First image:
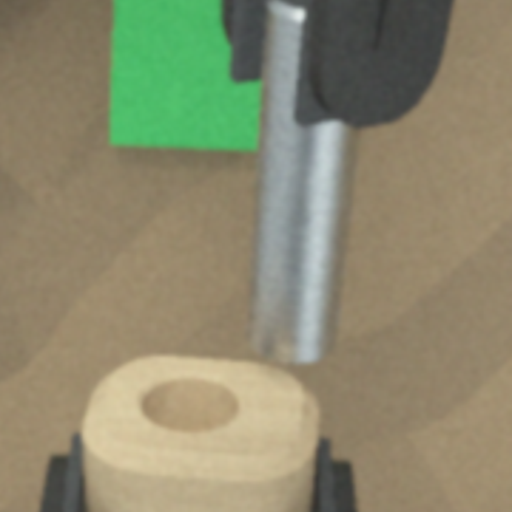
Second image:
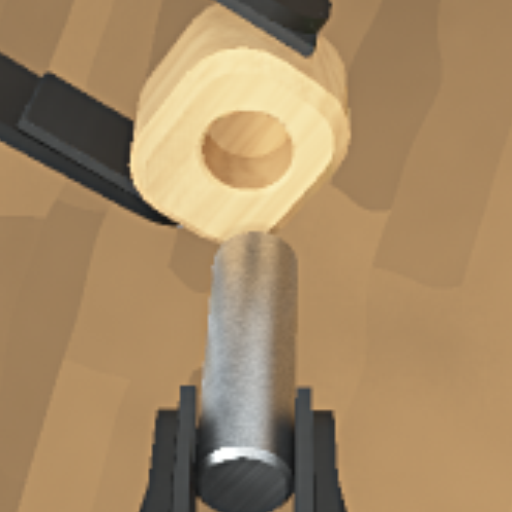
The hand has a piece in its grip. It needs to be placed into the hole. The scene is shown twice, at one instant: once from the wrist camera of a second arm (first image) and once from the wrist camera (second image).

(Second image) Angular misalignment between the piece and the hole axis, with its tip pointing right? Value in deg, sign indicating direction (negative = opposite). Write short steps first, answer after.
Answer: Tip at (256, 263)
30 mm back along its center line: (247, 414)
If it were straight, that would be at (252, 414)
The difference has a component of 4.9 px left
At about 8.65 px/mm, that's 4.9 / 8.65 = 0.6 mm
Its back end leans asin(0.6 / 30) = 1° that way, so its tip points right
Answer: 1

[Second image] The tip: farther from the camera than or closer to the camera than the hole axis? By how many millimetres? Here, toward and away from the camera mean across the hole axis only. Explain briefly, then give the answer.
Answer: The second image: tip at (256, 263), hole at (247, 154)
The first image: tip at (291, 342), hole at (190, 400)
Let g be the gap along the axis, d the offset away from the second image's camera, and s the offset to the right in the second image
s ≈ 1.5 mm
In the second image it looks 14.2 mm out along the axis: 0.52 g + 0.85 d - 0.01 s = 14.2
In the first image it looks 7.4 mm out along the axis: 0.82 g + 0.27 d + 0.5 s = 7.4
Solving: g = 3.3 mm, d = 14.7 mm
Answer: Farther, 14.7 mm
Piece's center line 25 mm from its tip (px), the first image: (307, 152)
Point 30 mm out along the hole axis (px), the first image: (194, 165)
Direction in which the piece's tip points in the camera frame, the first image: [-0.04, 0.78, 0.62]
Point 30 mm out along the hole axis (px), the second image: (242, 297)
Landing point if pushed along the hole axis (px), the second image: (256, 249)
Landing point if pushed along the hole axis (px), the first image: (289, 364)
